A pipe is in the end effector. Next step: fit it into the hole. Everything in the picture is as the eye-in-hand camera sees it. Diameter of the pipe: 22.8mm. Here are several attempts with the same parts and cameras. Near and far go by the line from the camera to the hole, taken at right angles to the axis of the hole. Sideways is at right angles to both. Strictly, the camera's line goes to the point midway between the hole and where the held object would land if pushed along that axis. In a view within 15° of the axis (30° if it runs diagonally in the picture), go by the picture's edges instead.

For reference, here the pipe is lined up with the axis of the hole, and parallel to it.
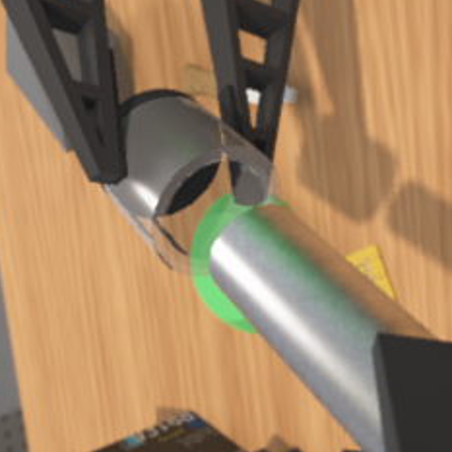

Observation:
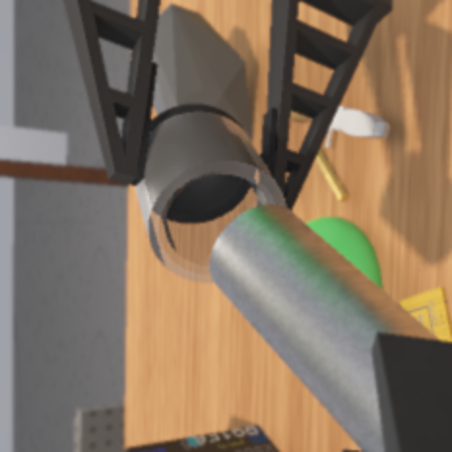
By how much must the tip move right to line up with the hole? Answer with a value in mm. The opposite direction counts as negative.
-5.2

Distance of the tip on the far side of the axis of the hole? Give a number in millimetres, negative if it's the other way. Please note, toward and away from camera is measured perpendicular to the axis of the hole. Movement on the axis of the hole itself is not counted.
-3.3
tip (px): (256,251)
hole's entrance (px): (219,225)
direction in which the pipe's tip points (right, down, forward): [-0.56, -0.55, 0.62]
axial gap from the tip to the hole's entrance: 19.9 mm
